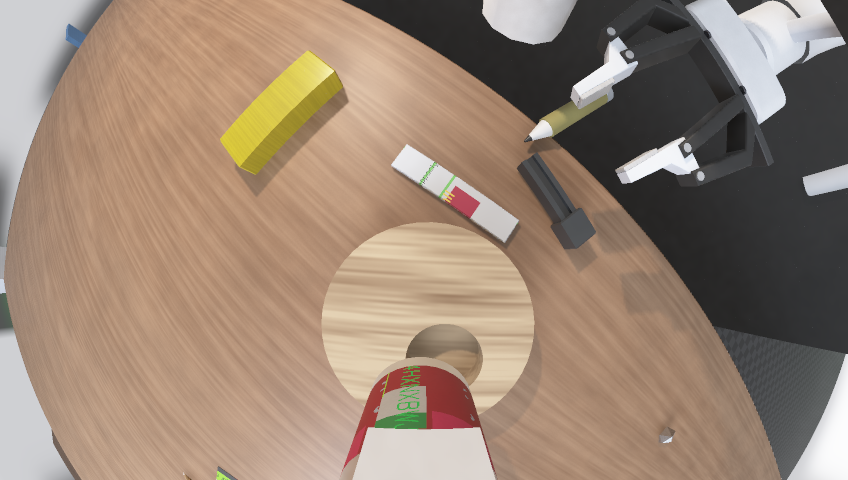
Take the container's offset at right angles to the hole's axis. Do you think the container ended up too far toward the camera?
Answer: No
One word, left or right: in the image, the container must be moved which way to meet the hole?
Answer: right
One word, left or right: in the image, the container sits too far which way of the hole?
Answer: left
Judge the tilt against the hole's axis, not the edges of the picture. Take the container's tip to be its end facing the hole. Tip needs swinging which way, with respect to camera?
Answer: Away from the camera.
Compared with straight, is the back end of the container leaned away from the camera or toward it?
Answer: Away from the camera
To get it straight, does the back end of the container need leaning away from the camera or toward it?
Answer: Toward the camera
